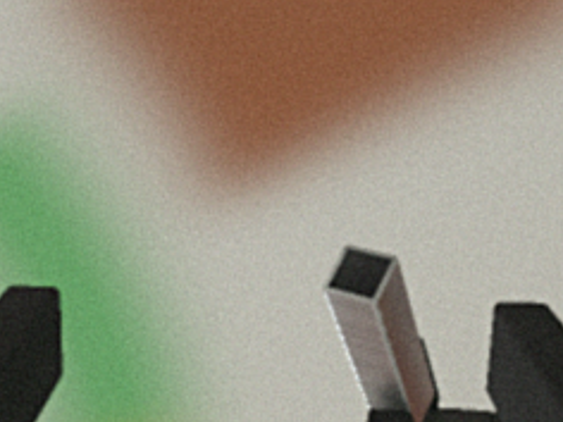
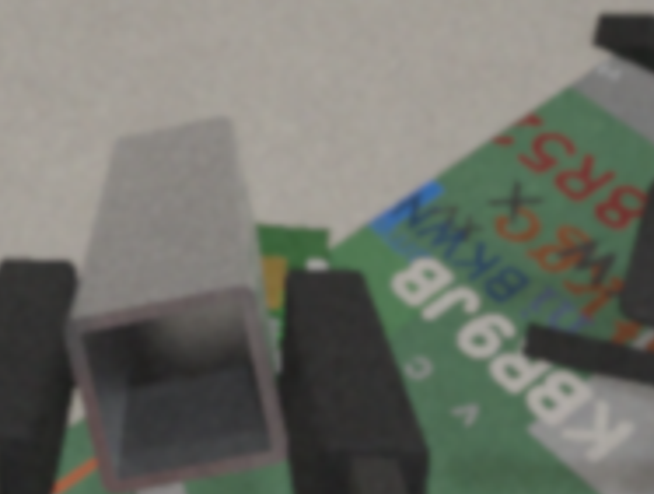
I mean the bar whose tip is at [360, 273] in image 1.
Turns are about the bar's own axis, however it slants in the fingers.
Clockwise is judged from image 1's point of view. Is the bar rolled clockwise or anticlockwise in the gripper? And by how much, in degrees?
14 degrees clockwise
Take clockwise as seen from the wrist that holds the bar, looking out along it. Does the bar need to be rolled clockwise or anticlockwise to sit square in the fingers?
Clockwise
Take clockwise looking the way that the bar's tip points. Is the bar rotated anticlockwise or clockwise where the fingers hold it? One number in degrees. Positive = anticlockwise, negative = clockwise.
14
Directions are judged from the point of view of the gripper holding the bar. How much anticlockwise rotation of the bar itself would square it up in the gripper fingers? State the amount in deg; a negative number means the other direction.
-14
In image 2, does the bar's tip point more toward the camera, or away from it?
Away
